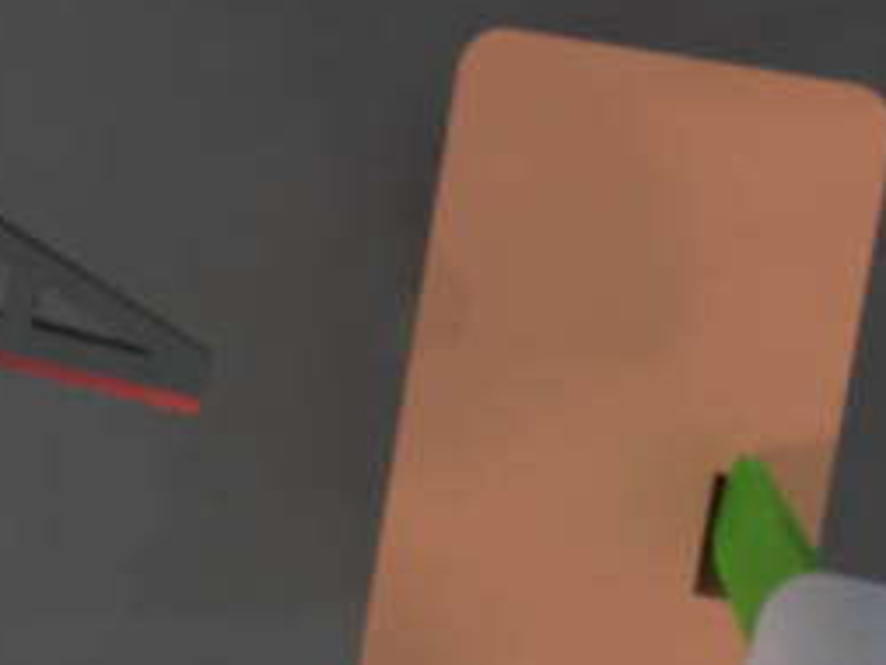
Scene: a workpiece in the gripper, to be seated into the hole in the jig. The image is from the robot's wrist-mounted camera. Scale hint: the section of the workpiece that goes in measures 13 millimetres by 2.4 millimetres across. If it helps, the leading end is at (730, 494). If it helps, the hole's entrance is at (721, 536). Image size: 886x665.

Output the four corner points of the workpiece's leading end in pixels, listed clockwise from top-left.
(735, 454), (745, 456), (724, 535), (715, 532)
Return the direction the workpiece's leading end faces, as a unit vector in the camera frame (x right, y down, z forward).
[0.04, -0.20, 0.98]
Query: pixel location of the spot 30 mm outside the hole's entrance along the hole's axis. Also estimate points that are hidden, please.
(745, 572)
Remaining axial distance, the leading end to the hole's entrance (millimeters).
Can't tell exactly when looking along the axis: roughly 0 to 16 mm. A side view would help.
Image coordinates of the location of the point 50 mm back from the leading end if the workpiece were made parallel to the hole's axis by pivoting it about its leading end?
(775, 550)
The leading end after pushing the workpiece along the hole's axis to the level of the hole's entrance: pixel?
(729, 494)
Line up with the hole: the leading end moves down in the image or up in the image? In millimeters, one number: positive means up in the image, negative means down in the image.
-5.2
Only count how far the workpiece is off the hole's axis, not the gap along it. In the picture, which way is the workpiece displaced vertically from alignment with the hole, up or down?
Up
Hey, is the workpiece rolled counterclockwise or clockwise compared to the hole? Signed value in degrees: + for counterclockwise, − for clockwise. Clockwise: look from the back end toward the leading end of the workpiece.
-3.4
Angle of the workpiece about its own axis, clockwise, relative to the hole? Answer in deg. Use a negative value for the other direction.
3.4
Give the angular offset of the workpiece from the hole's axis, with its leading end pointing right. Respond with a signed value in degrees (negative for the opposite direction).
-1.4
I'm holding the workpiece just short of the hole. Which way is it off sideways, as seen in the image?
Right.
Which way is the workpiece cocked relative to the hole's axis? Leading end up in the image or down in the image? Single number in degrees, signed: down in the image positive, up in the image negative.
-7.0
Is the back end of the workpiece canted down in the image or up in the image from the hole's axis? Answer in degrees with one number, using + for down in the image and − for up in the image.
7.0
